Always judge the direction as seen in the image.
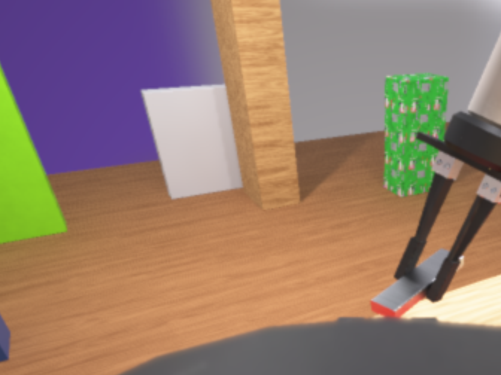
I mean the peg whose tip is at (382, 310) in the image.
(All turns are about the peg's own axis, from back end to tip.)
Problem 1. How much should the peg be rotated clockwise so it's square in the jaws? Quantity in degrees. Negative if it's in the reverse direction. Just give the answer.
13
